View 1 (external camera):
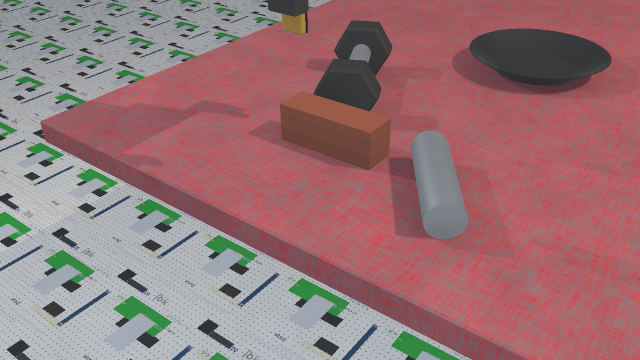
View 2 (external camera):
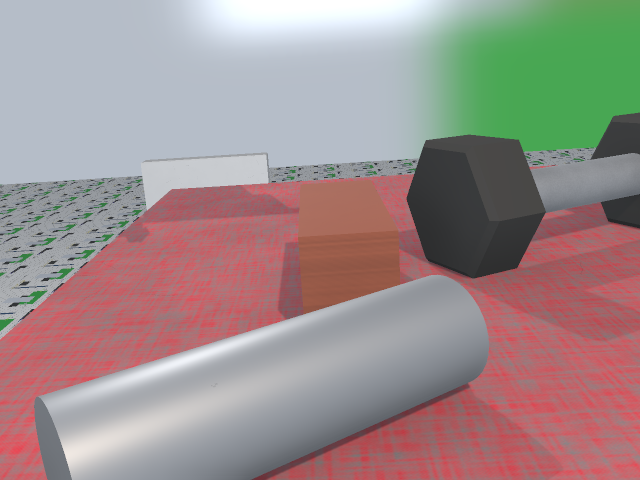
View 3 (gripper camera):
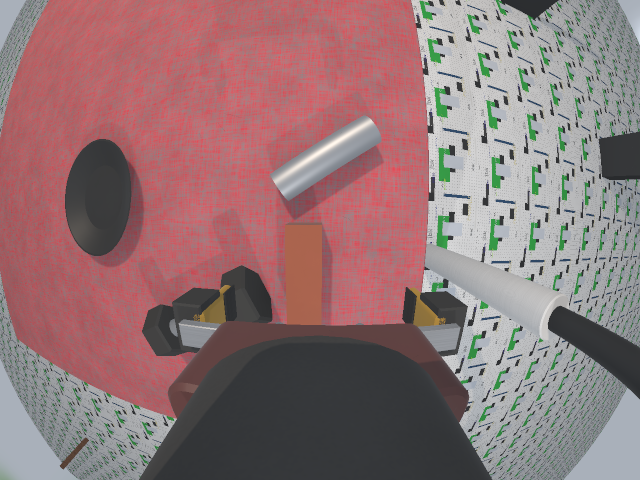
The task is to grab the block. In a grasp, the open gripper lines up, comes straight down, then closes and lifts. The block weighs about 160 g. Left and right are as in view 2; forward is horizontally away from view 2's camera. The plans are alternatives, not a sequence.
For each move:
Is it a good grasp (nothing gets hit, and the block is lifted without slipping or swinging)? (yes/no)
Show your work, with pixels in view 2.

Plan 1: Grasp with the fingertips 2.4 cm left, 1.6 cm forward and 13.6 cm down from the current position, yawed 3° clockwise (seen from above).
Open fingertips: (143, 271) and (371, 260)
Their height above the table: 1.4 cm
Way in: a finger hits the block at (370, 198).
Answer: no

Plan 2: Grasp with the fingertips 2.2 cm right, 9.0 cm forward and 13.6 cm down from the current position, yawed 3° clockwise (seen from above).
Open fingertips: (255, 229) and (443, 219)
Their height above the table: 1.4 cm
Way in: a finger hits the dumbbell at (455, 170).
Answer: no
